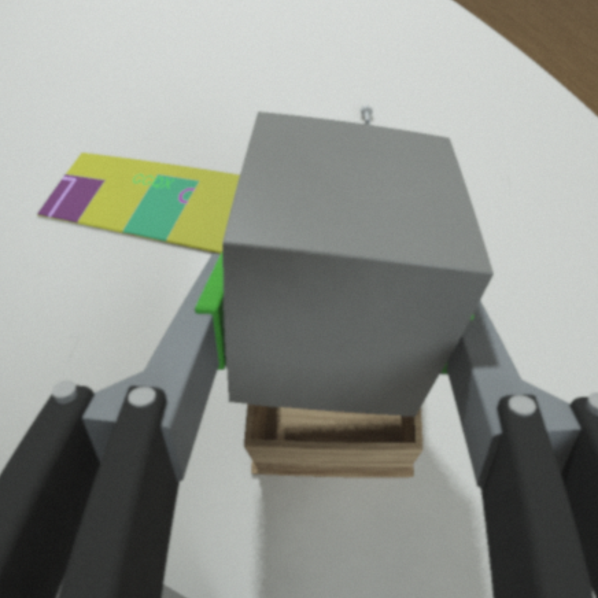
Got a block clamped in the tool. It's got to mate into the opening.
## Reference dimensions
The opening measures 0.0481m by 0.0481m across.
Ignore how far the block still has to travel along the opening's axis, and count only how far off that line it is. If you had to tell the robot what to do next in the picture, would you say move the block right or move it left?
I'd say move it right.
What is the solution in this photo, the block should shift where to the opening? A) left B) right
B
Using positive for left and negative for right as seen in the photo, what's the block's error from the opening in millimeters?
+2.9 mm
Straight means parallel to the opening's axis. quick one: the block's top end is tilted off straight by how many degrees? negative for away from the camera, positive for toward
-10.1°
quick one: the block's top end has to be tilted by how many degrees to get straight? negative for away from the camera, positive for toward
+10.1°
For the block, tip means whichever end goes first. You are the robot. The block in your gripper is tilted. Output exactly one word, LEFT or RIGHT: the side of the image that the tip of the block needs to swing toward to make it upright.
RIGHT
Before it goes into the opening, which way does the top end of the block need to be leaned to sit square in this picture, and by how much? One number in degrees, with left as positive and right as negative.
7.5°
